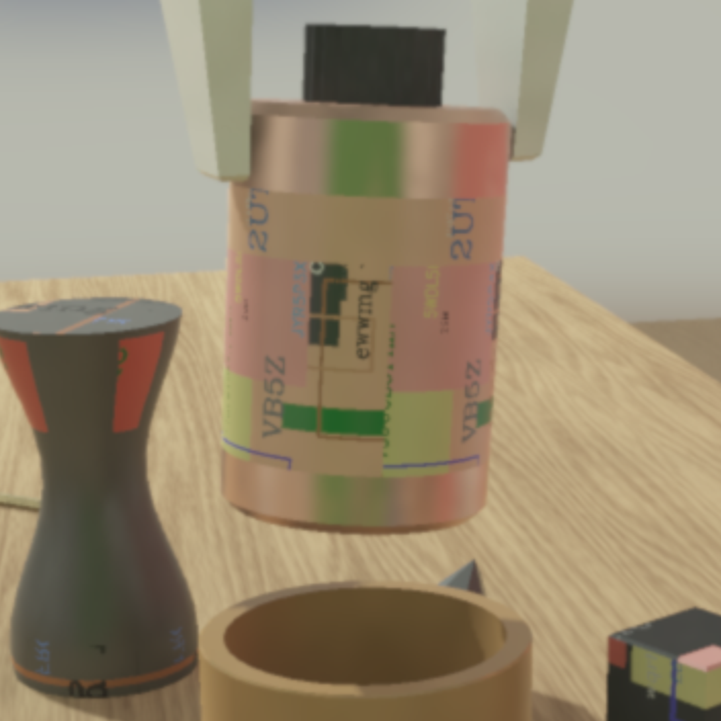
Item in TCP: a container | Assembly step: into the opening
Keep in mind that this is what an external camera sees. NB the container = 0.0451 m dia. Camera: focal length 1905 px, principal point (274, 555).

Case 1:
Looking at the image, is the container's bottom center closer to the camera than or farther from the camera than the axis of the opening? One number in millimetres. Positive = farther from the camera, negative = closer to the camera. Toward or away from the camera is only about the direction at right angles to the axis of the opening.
5.1
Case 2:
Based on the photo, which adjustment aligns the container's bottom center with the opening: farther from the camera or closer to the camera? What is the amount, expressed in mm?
closer, 5.1 mm
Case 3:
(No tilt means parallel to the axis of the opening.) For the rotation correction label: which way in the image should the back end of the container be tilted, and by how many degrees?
Left, 4°
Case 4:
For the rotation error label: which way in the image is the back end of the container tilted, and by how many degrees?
Right, 4°
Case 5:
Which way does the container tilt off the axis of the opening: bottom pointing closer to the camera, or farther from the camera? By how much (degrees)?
closer, 3 deg
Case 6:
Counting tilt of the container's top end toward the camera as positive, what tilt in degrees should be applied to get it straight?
3°
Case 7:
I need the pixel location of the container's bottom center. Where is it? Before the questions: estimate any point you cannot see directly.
(352, 505)
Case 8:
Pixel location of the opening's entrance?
(364, 632)
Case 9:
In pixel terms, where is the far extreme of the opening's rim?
(363, 587)
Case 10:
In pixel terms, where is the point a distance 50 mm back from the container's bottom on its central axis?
(366, 207)
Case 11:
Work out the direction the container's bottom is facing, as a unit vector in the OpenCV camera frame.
[-0.04, 0.97, 0.25]
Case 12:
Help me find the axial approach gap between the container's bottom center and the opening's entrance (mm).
21.1 mm
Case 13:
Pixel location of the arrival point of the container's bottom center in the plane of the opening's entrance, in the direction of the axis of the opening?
(354, 622)
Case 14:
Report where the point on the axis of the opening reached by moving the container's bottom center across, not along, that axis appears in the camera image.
(362, 514)
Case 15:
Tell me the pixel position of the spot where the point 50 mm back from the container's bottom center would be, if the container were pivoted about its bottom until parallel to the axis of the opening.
(347, 209)
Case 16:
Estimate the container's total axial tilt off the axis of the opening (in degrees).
5 deg
